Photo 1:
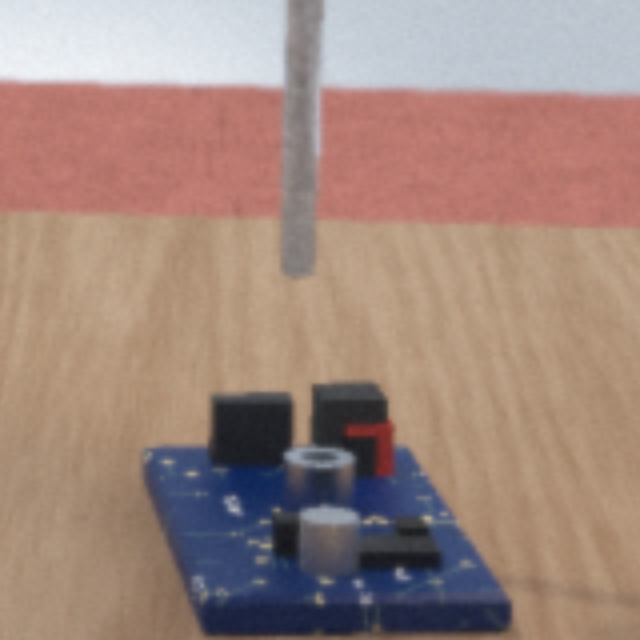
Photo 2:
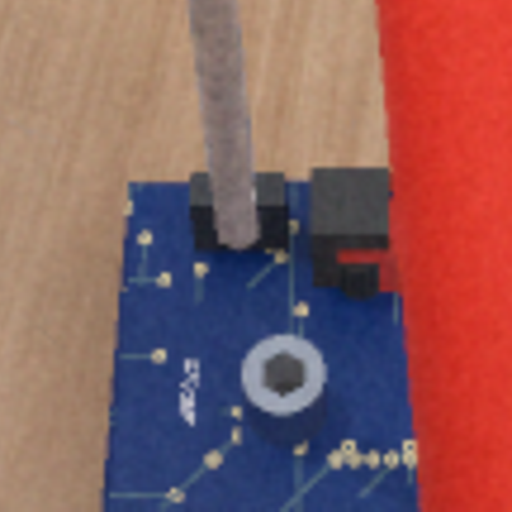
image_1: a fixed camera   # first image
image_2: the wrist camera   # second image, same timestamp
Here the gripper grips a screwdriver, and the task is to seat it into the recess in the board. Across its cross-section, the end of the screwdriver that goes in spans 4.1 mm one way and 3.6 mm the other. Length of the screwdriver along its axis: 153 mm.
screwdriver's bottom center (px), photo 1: (296, 274)
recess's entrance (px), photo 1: (319, 457)
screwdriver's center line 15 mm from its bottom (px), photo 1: (300, 141)
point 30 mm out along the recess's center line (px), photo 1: (327, 192)
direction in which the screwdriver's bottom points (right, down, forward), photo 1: [-0.01, 0.99, 0.15]
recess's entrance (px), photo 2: (283, 373)
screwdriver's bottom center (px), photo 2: (238, 231)
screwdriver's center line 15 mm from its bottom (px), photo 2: (226, 127)
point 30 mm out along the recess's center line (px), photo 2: (263, 181)
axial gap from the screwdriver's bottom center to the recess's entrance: 20.5 mm
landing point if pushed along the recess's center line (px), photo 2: (253, 358)
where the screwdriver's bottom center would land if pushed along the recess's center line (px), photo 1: (291, 453)

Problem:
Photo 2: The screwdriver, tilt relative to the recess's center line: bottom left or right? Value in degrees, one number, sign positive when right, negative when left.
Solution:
0

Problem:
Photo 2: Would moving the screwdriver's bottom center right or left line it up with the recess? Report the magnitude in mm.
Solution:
2.7 mm right

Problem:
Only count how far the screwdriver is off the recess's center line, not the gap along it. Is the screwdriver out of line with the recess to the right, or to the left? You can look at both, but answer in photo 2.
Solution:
left
